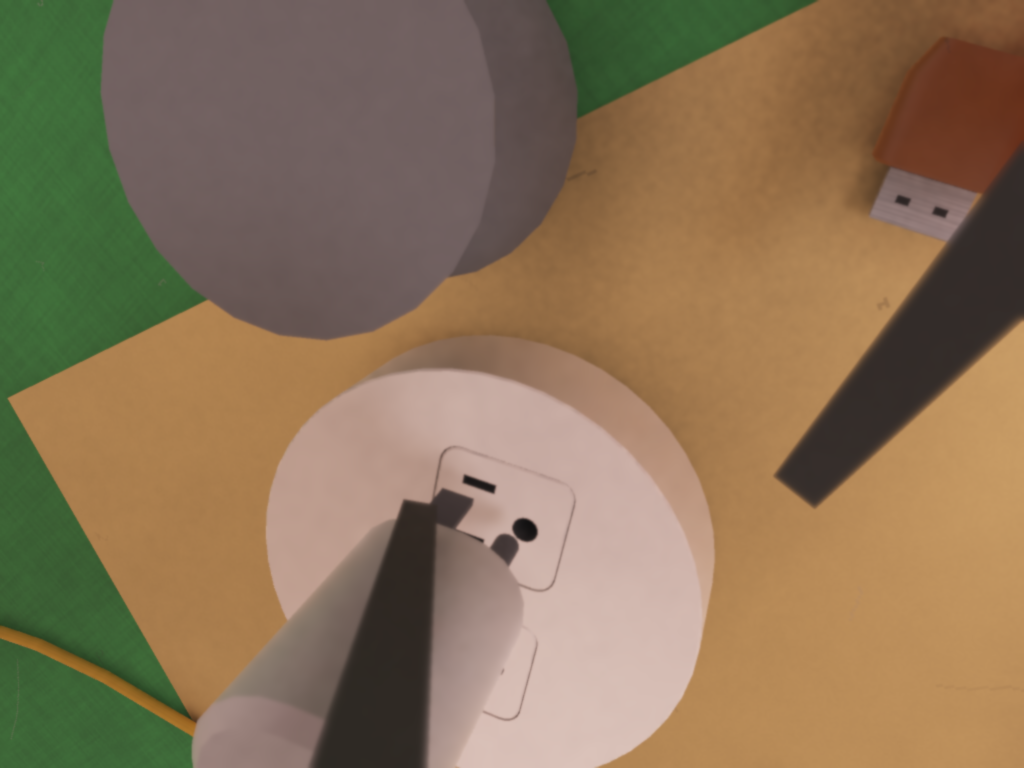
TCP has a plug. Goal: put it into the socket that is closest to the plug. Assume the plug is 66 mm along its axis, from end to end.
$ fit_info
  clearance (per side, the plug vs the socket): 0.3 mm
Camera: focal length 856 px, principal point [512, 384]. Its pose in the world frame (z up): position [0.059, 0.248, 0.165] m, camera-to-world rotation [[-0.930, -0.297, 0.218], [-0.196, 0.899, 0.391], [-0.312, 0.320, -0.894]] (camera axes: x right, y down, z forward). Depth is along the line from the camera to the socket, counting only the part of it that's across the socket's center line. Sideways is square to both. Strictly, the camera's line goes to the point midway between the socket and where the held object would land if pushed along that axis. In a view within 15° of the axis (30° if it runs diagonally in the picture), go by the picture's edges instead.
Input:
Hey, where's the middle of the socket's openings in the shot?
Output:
[497, 520]

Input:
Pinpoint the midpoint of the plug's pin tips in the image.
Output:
[478, 532]

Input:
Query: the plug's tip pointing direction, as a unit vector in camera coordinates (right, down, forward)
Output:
[0.31, -0.35, 0.88]

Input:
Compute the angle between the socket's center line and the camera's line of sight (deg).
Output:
34°

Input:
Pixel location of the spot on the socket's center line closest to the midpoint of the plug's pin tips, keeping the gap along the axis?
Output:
[479, 544]

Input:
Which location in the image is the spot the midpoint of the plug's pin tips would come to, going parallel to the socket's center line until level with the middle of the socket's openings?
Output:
[496, 508]

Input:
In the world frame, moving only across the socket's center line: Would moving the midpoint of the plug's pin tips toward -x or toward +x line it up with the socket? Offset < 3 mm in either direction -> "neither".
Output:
neither

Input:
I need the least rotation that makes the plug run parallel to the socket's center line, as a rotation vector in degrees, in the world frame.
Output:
[2, 1, 0]

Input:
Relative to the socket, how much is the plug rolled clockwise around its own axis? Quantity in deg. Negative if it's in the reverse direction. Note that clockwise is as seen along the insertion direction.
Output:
0

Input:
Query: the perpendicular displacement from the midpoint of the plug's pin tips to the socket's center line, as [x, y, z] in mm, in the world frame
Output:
[-0.8, 2.4, 0.0]

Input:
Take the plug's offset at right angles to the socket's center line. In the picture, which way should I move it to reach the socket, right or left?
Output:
right

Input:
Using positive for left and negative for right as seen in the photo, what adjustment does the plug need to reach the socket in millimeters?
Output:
-2 mm

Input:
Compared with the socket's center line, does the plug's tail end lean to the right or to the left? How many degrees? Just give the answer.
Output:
Right, 1°

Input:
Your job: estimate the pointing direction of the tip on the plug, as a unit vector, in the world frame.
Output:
[0.01, -0.03, -1.00]

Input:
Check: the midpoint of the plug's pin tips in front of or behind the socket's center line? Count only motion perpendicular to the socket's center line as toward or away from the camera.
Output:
In front

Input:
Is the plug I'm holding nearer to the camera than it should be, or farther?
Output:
It's nearer than it should be.
